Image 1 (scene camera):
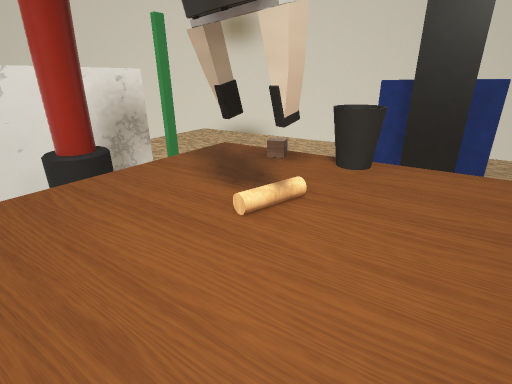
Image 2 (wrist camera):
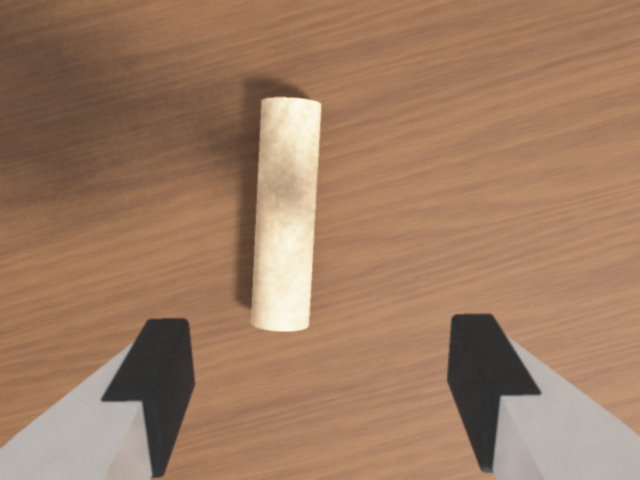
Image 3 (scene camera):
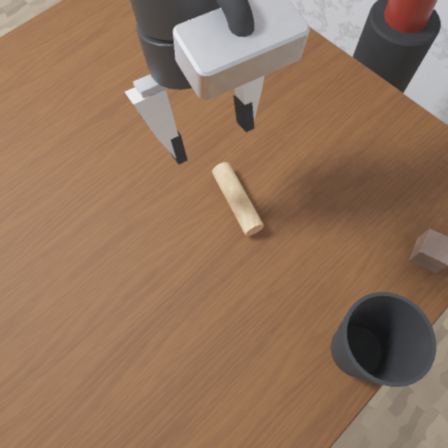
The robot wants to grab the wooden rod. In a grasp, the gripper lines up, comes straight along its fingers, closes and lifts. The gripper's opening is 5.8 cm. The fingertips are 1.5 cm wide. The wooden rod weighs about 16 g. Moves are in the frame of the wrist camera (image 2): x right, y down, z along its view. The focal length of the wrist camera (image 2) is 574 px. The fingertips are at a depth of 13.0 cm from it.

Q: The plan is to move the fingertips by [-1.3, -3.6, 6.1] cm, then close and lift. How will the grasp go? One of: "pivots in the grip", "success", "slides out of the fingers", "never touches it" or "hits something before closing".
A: never touches it

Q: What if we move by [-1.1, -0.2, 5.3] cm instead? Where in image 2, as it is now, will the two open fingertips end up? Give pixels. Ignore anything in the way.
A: [195, 313] and [376, 310]

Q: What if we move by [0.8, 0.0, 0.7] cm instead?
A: [233, 347] and [476, 343]

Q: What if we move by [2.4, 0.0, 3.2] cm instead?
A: [302, 330] and [507, 327]

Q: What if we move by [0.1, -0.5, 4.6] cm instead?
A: [230, 308] and [418, 305]

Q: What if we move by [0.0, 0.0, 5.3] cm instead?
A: [229, 320] and [411, 317]

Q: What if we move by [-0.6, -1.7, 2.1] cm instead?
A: [188, 271] and [409, 267]
